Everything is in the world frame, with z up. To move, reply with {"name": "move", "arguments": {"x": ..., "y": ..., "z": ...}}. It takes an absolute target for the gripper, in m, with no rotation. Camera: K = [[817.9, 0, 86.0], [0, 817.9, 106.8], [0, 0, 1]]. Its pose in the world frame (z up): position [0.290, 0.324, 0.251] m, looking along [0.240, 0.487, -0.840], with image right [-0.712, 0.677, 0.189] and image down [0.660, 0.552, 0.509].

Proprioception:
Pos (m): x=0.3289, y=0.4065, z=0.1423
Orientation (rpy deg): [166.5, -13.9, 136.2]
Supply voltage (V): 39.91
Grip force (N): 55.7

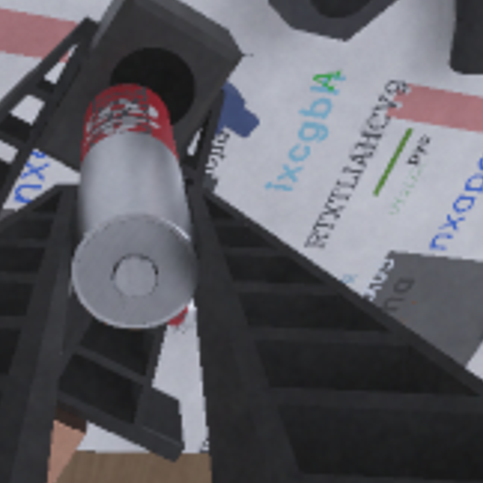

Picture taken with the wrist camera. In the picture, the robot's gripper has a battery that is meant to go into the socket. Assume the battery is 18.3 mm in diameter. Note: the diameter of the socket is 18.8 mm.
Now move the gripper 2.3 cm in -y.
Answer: {"name": "move", "arguments": {"x": 0.3289, "y": 0.3835, "z": 0.1423}}

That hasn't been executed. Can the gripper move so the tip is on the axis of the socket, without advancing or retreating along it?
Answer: {"name": "move", "arguments": {"x": 0.3203, "y": 0.4054, "z": 0.1419}}

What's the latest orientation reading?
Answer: [166.5, -13.9, 136.2]
